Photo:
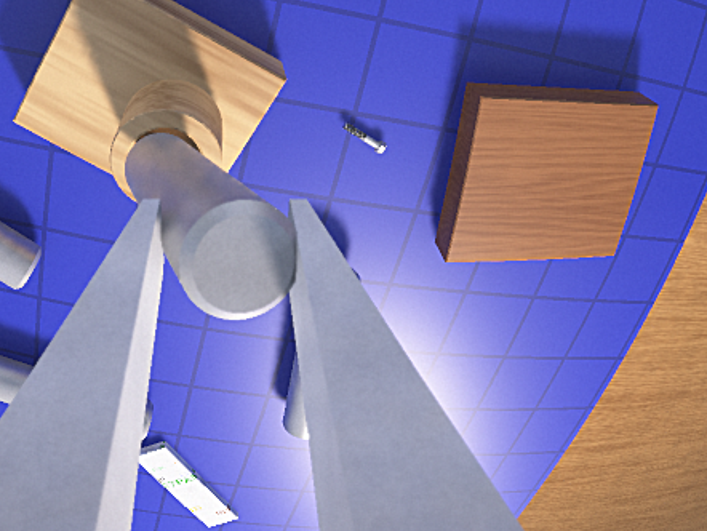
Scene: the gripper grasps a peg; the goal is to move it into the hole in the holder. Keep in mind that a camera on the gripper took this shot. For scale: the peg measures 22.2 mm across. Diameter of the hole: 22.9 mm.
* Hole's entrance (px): (165, 162)
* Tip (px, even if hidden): (159, 167)
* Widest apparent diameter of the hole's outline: 72 px
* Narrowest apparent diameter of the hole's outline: 65 px
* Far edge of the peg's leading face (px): (155, 196)
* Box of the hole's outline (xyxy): [129, 129, 201, 194]
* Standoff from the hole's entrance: 6 mm
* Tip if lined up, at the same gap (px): (164, 170)
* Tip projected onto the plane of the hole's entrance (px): (161, 160)
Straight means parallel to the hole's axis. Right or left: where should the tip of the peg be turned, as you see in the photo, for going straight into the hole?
right
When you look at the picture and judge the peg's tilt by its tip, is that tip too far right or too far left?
The tip is too far left.
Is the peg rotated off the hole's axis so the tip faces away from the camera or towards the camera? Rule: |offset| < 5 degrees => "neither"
Away
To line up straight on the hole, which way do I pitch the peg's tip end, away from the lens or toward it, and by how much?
Toward the lens, 18°
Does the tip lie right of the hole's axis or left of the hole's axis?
Left
